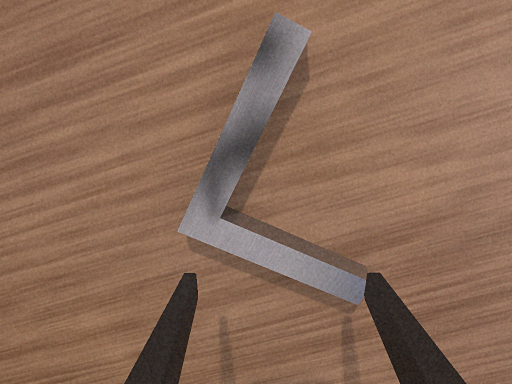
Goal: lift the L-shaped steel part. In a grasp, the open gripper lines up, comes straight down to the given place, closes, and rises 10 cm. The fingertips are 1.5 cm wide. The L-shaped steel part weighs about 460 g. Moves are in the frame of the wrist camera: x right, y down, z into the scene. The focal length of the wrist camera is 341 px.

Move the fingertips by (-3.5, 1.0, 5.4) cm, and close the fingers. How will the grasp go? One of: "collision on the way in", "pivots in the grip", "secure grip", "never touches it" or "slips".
collision on the way in
